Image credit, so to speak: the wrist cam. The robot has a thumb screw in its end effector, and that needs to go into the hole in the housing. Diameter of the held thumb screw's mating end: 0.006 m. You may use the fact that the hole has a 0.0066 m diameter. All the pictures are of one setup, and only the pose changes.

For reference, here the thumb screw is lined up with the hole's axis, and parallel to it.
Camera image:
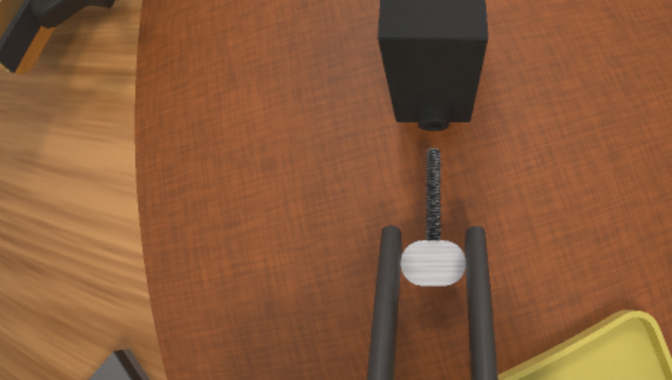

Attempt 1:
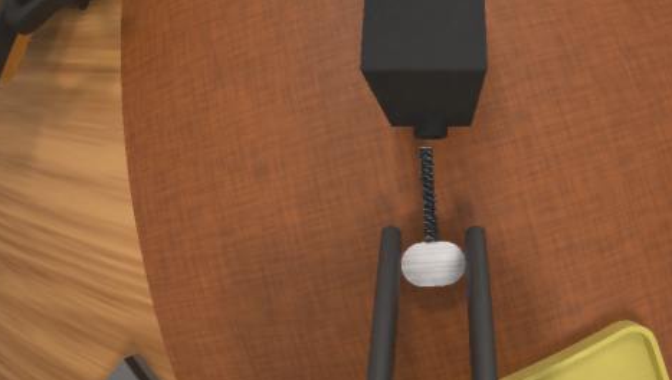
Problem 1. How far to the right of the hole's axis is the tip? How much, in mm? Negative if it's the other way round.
-1.7

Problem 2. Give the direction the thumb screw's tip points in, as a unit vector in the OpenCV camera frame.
[-0.07, -0.99, 0.08]

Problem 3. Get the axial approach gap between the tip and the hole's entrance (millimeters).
3.4

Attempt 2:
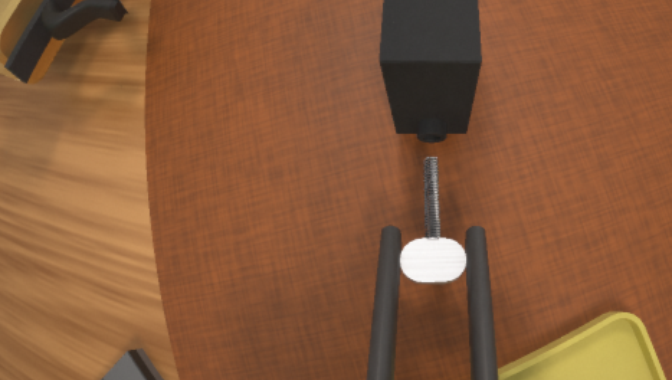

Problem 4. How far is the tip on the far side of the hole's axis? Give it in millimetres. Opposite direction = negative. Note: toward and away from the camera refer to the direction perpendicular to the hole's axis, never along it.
-2.3

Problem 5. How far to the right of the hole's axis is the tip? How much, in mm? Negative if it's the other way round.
-0.3

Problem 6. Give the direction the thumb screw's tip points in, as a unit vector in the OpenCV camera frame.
[-0.01, -0.83, 0.55]

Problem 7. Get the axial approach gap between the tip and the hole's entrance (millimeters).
10.0

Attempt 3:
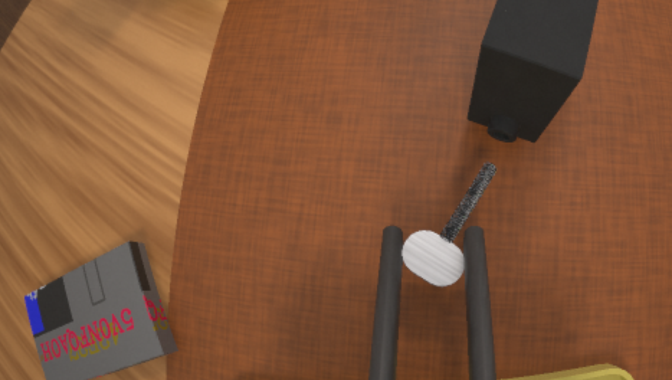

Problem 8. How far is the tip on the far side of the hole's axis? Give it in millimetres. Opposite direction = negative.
-1.4

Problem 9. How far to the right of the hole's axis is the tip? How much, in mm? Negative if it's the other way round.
0.1

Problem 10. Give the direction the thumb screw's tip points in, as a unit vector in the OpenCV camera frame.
[0.54, -0.77, 0.35]

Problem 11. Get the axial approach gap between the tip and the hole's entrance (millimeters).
13.5

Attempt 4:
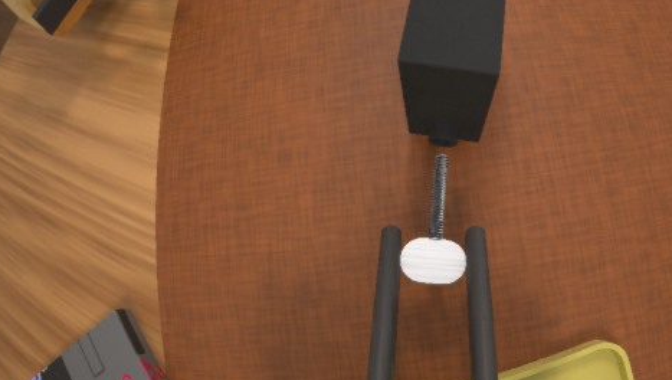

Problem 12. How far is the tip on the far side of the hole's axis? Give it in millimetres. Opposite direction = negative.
-4.5

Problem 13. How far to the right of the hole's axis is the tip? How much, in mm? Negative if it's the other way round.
0.6

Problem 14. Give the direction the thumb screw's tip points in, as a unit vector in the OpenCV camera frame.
[0.09, -0.87, 0.49]

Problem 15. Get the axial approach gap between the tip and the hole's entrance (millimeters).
7.6

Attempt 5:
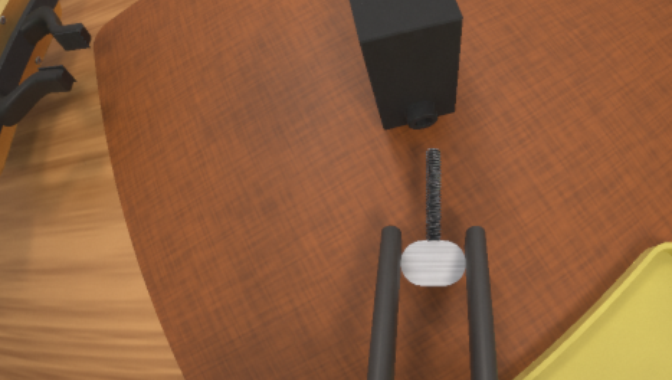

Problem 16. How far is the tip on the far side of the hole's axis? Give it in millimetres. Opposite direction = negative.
-1.0

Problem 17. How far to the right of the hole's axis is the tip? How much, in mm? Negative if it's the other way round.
0.6

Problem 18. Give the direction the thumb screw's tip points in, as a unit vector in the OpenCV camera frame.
[0.01, -0.96, 0.30]

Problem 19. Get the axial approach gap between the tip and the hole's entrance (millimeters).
12.7

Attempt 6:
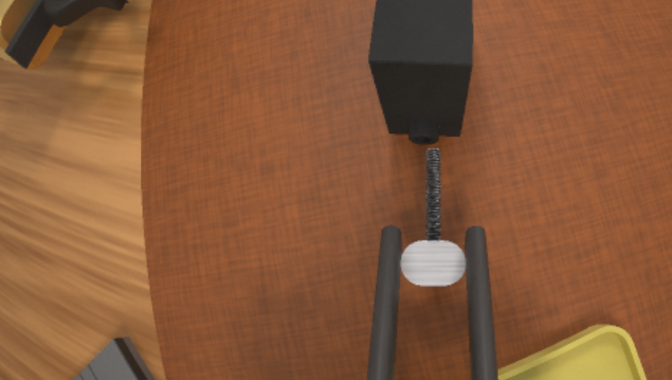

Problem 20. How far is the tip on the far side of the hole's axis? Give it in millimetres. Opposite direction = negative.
-9.4

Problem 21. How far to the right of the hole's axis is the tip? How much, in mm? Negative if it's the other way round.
4.2

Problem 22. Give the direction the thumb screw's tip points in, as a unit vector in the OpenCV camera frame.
[0.01, -0.96, 0.30]

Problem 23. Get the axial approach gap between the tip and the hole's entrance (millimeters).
7.0
